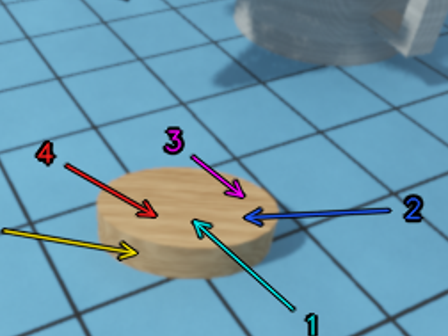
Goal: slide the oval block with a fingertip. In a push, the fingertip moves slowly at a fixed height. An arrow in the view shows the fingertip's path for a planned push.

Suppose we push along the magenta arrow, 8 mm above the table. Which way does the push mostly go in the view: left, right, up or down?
right

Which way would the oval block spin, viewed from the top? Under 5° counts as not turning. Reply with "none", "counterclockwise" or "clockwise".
clockwise
